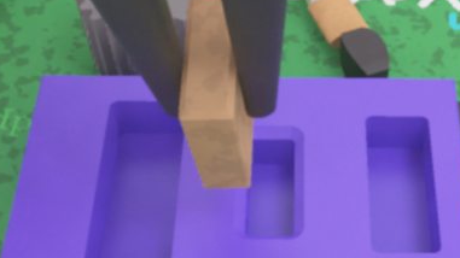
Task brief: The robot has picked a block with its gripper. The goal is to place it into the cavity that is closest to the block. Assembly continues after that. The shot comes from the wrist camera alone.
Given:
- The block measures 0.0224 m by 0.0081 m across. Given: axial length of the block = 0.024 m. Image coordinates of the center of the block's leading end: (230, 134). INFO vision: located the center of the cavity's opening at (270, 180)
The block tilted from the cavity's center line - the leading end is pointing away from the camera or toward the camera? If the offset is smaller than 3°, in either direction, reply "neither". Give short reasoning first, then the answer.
If it were straight, the block would be seen about 41° from end-on
It's seen about 32° from end-on
Its rear end leans 41 - 32 = 9° toward the camera, so its leading end points away from the camera
So: away
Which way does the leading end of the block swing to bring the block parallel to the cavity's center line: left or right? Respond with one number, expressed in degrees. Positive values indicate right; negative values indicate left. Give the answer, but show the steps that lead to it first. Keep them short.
Leading end at (230, 134)
20 mm back along its center line: (213, 66)
If it were straight, that would be at (221, 50)
The difference has a component of 9.1 px left
At about 6.47 px/mm, that's 9.1 / 6.47 = 1.4 mm
Its rear end leans asin(1.4 / 20) = 4° that way, so its leading end points right
So: -4
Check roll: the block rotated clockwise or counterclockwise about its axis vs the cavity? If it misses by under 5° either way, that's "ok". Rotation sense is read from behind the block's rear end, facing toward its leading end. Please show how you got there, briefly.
Across its leading end, its midline runs from (211, 134) to (250, 134)
Matched to the cavity, that would run from (211, 135) to (250, 134)
So it's rolled about 1° clockwise
So: ok
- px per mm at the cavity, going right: 5.2
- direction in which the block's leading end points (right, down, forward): [0.04, 0.36, 0.93]
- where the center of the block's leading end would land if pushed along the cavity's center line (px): (235, 180)
